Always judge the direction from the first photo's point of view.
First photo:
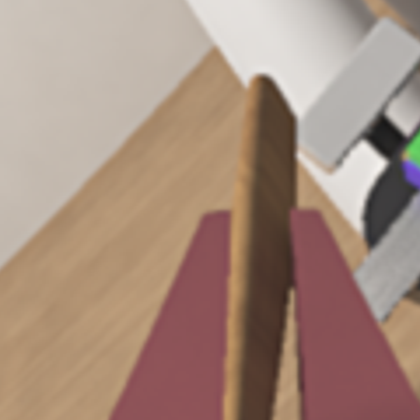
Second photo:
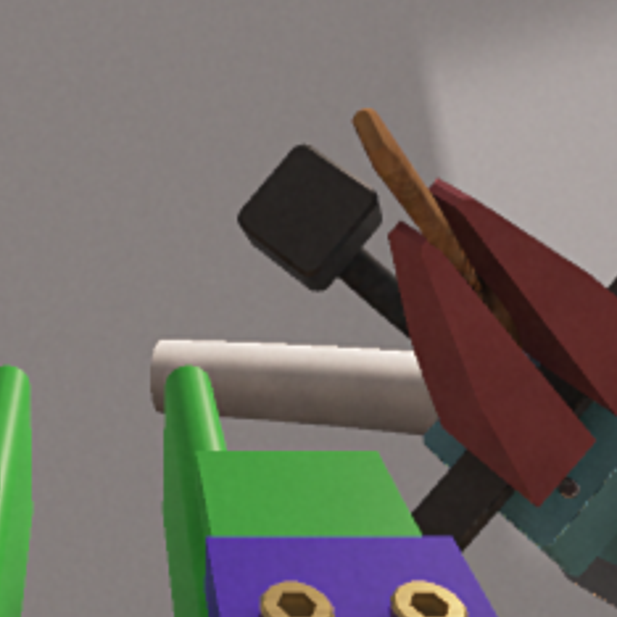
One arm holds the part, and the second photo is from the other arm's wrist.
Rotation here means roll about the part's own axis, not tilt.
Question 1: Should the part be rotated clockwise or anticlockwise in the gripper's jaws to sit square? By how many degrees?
Clockwise, 28°
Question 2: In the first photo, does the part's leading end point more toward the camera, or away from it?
Away
